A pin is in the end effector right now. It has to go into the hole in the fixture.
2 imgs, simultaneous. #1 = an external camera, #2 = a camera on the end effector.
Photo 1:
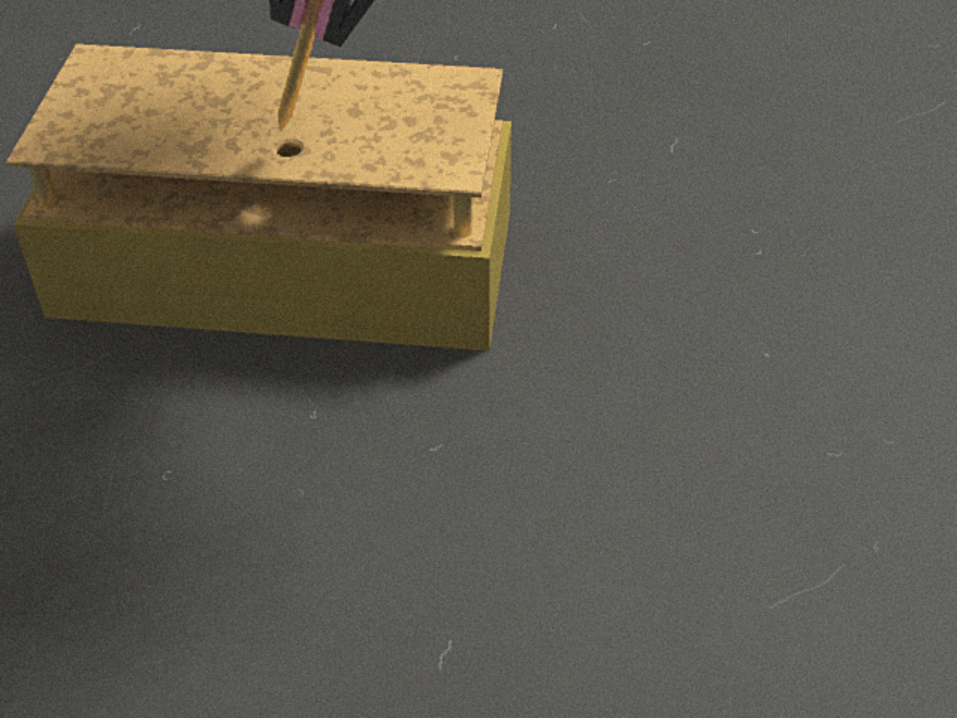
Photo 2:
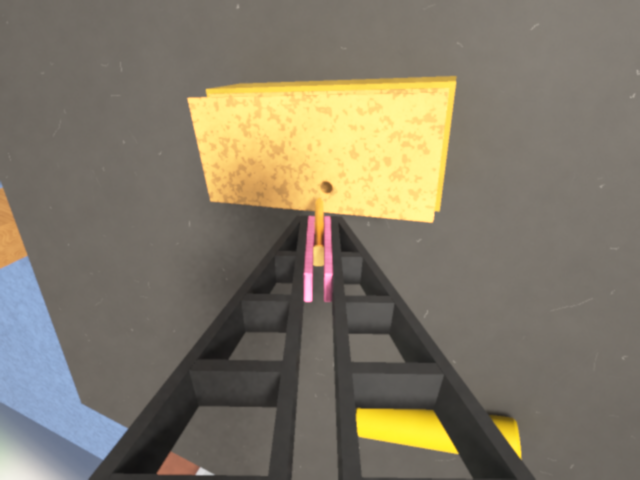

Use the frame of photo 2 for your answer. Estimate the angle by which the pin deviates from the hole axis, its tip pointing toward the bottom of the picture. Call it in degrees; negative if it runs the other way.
-0.5
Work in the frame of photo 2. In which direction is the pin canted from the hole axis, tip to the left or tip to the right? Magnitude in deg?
Left, 19.2°
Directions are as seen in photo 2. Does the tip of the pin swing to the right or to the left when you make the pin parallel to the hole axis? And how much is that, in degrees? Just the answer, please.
Right, 19.2°
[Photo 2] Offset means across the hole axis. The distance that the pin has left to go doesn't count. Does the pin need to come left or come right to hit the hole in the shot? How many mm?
Right, 0.7 mm
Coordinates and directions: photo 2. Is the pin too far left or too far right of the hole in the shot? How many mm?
Left, 0.7 mm
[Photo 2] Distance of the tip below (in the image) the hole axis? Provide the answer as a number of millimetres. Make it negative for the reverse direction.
2.5
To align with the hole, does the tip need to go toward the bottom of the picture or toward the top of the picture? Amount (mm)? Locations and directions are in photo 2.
Up, 2.5 mm
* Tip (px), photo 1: (280, 131)
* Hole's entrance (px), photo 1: (288, 147)
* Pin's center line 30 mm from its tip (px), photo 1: (305, 39)
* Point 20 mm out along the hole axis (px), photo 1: (279, 83)
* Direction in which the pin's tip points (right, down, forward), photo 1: [-0.32, 0.61, 0.72]
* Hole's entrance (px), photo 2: (325, 188)
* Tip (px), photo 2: (319, 197)
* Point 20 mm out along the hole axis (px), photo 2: (311, 203)
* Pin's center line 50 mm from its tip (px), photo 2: (318, 252)
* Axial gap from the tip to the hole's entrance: 7.1 mm
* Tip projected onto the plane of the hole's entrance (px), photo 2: (324, 192)
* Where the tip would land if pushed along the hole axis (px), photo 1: (283, 153)
